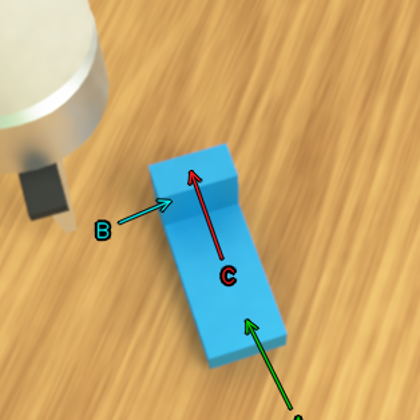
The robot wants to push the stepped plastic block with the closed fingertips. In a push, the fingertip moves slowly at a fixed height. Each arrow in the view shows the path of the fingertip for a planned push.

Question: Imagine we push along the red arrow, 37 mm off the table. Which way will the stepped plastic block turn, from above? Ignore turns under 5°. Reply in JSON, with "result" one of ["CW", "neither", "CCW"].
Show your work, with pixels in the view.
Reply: The push goes from [221, 258] to [191, 172].
In the view, it goes mostly up.
The center of mass is at [212, 246]. Projected to the push's height, it's at [211, 227].
The push's line passes through the center of mass.
Pushing up, through the center of mass, slides it with almost no turn.
Answer: {"result": "neither"}
